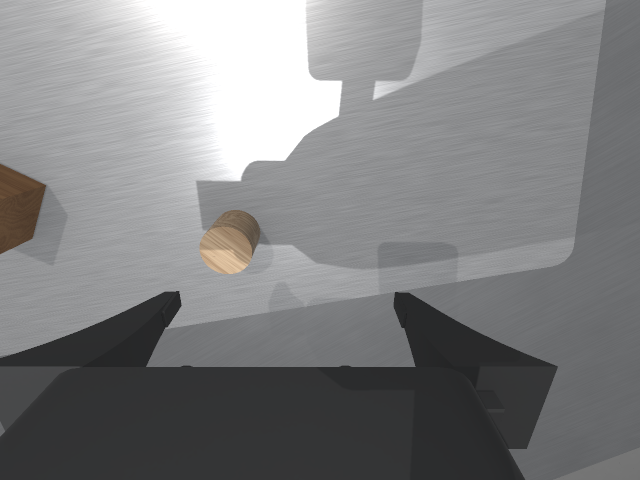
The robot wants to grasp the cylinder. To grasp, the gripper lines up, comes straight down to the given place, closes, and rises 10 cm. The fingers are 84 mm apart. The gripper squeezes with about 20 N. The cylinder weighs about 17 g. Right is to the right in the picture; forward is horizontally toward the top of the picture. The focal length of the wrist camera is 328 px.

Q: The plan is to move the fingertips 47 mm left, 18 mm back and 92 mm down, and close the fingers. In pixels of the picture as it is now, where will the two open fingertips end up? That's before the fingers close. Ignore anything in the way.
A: (166, 245) and (292, 246)

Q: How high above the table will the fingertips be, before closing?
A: 19 mm

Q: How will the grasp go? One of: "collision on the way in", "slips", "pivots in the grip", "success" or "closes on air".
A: success

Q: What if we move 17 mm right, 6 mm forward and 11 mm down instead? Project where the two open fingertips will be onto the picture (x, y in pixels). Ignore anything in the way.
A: (228, 270) and (429, 271)

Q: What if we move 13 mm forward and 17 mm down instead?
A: (190, 250) and (387, 251)

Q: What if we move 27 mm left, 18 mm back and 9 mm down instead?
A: (133, 323) and (325, 323)

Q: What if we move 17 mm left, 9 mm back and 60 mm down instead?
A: (193, 253) and (340, 254)

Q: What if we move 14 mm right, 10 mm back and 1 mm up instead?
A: (218, 319) and (425, 320)

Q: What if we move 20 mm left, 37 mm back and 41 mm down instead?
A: (183, 313) and (336, 314)

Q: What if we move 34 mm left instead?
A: (91, 299) and (307, 300)

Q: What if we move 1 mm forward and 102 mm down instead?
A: (237, 213) and (360, 215)
